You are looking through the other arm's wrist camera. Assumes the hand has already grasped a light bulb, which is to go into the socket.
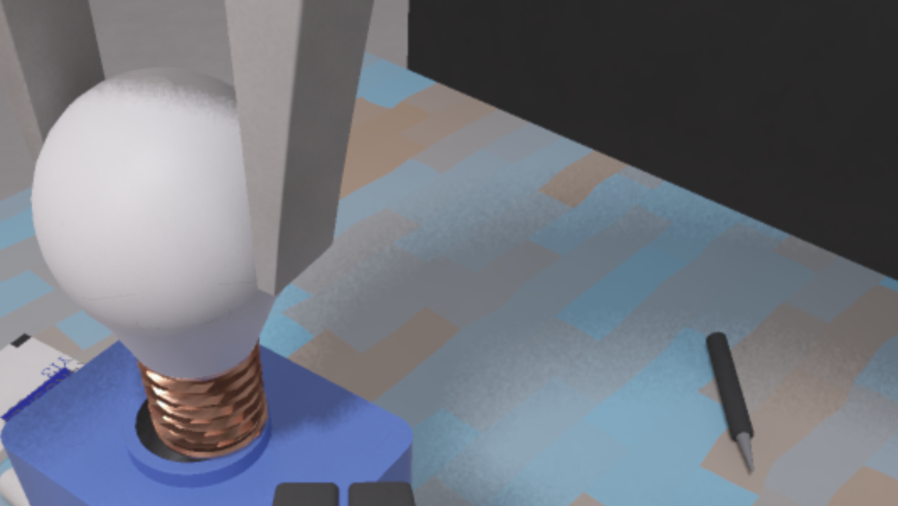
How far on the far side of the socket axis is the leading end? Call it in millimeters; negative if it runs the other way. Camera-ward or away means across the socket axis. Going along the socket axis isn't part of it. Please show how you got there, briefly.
Leading end at (211, 418), socket at (196, 417)
Gap along the axis ≈ 0.5 mm
Pushed straight in, it lands at (211, 419)
Its miss has a component of 5.8 px closer to the camera
Scale that way ≈ 3.15 px/mm
Offset = 5.8 / 3.15 = 1.8 mm
Answer: -1.8
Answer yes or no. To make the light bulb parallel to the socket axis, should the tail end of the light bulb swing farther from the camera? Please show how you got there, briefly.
Leading end at (211, 418)
50 mm back along its center line: (178, 237)
If it were straight, that would be at (174, 232)
The difference has a component of 5.1 px closer to the camera
At about 3.13 px/mm, that's 5.1 / 3.13 = 1.6 mm
Its tail end leans asin(1.6 / 50) = 2° that way, so its leading end points farther from the camera
Answer: yes
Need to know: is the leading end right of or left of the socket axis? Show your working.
Leading end at (211, 418), socket at (196, 417)
Gap along the axis ≈ 0.5 mm
Pushed straight in, it lands at (211, 419)
Its miss has a component of 14.4 px right
Scale that way ≈ 4.47 px/mm
Offset = 14.4 / 4.47 = 3.2 mm
Answer: right
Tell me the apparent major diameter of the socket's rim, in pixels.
123
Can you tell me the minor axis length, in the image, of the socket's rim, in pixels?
86
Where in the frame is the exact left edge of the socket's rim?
(135, 429)
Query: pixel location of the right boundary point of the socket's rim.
(255, 405)
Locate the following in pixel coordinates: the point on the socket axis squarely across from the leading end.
(195, 415)
